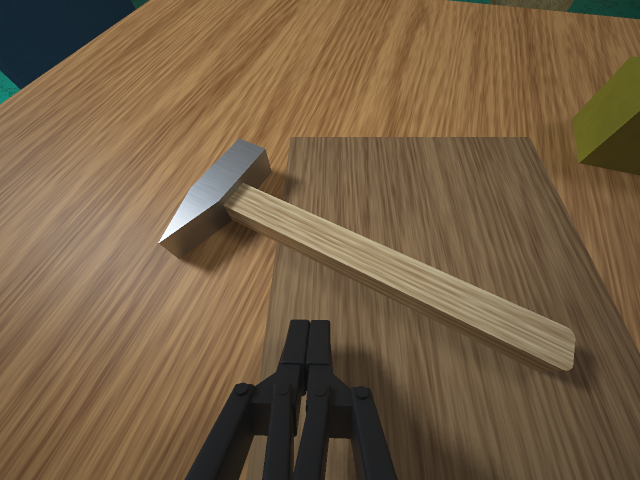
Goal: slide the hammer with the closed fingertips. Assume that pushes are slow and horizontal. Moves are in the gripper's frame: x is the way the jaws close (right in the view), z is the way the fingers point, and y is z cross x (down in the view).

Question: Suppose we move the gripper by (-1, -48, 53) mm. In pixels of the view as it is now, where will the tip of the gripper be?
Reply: (313, 221)

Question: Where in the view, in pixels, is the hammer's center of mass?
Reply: (241, 198)

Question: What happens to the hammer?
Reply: It slides, and turns counterclockwise by about 15° (seen from above).

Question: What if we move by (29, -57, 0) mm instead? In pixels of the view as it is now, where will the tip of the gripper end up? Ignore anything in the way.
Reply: (370, 233)

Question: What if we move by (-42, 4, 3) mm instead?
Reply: (236, 335)
